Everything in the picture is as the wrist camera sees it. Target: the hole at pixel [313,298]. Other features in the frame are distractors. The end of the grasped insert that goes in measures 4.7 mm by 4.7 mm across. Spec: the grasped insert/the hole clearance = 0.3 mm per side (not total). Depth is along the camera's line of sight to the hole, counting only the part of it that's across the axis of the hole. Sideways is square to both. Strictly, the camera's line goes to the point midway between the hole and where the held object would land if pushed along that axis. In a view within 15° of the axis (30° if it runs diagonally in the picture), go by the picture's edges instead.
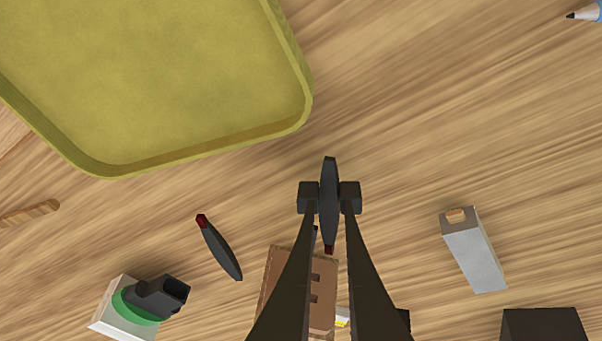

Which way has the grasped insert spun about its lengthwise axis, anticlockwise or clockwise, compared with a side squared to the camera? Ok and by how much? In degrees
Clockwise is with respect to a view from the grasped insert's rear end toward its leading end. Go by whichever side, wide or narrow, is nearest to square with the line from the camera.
Unclear from this view: somewhere between 42° clockwise and 10° clockwise. I'd look again from closer, or from another side.
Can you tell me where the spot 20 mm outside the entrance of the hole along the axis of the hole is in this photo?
(322, 281)
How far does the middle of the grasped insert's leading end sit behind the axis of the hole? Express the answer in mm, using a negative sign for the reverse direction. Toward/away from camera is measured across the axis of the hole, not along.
14.7
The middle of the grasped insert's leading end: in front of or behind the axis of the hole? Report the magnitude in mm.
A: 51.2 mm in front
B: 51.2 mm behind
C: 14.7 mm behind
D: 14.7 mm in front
C
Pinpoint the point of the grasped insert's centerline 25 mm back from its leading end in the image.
(329, 223)
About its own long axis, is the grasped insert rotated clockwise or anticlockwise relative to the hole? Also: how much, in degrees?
Hard to tell from this view: probably between 28° clockwise and 5° anticlockwise. A closer look or another angle would help.
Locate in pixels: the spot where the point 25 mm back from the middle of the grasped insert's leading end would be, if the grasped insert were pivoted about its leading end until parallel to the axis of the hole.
(342, 226)
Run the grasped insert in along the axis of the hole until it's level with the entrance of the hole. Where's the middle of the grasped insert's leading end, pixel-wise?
(317, 275)
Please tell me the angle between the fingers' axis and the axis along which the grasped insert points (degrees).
72
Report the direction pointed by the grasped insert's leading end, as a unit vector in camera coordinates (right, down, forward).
[0.02, 0.75, 0.66]
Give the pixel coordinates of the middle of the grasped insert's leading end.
(329, 252)
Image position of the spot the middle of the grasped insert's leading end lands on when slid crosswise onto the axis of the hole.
(325, 275)
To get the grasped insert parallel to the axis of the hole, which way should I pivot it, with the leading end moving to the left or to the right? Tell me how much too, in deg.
16° left
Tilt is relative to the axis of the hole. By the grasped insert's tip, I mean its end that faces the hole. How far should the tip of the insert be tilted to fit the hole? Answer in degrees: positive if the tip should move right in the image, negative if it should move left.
-16°
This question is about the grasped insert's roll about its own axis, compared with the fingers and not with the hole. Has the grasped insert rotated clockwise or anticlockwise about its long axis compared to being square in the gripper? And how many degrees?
Hard to tell from this view: somewhere between 40° clockwise and 7° clockwise. I'd look again from closer, or from another side.
